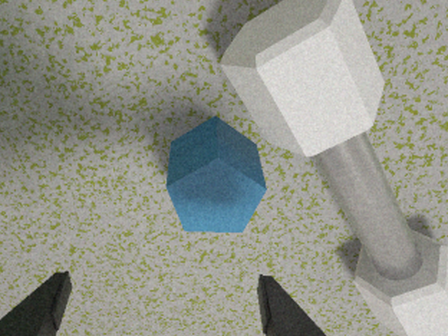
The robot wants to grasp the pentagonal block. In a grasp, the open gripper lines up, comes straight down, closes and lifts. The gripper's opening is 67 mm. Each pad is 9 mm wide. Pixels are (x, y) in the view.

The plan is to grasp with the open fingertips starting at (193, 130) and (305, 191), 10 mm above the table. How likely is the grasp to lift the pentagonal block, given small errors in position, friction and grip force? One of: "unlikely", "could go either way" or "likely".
could go either way
